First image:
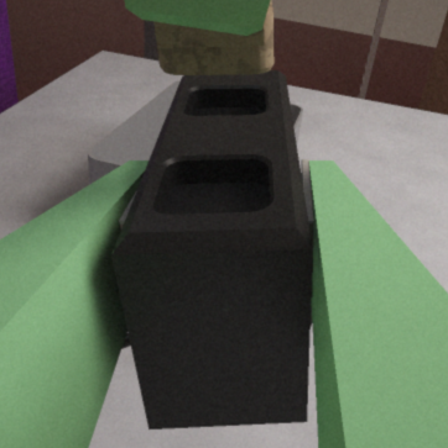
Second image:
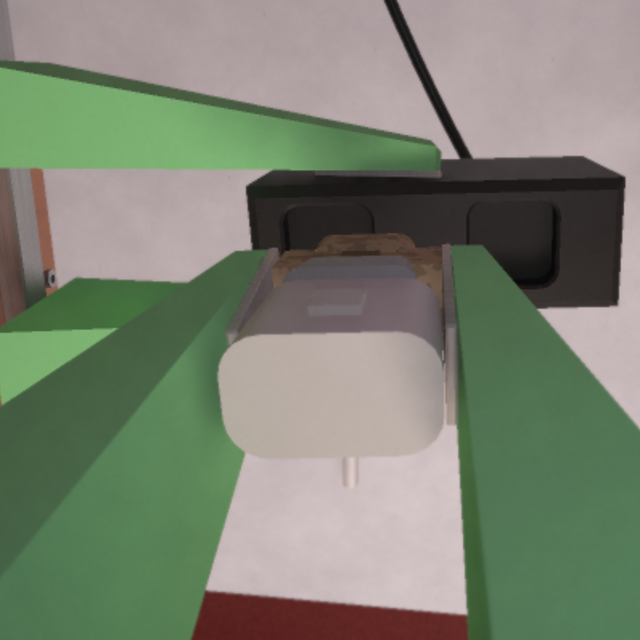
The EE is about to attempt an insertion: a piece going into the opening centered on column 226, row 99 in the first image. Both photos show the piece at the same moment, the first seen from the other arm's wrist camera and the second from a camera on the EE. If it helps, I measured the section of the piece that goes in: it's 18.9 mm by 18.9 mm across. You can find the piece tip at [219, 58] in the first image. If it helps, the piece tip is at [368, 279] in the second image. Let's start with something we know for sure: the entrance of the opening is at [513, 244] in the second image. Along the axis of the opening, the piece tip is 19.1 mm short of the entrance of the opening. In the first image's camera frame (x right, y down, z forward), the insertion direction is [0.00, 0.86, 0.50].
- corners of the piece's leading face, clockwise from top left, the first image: [175, 45], [269, 44], [271, 74], [160, 75]
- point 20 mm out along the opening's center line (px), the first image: [220, 16]
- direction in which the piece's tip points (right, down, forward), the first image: [0.00, 0.86, 0.51]
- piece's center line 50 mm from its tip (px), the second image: [332, 397]
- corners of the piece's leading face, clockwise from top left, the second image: [319, 236], [412, 234], [415, 321], [326, 323]
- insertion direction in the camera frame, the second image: [-0.02, -0.28, 0.96]
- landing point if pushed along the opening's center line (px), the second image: [375, 255]
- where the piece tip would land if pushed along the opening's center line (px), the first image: [225, 154]

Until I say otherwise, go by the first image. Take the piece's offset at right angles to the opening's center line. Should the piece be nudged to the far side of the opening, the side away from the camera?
Yes

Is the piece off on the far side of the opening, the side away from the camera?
No

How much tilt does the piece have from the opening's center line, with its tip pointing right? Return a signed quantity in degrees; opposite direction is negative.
0

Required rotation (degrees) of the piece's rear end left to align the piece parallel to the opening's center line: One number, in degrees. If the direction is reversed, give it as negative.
0

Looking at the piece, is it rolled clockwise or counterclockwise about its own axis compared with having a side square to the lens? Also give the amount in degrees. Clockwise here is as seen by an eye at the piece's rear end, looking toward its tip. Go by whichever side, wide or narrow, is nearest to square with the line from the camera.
clockwise, 5°

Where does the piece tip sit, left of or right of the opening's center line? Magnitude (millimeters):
left, 0.8 mm
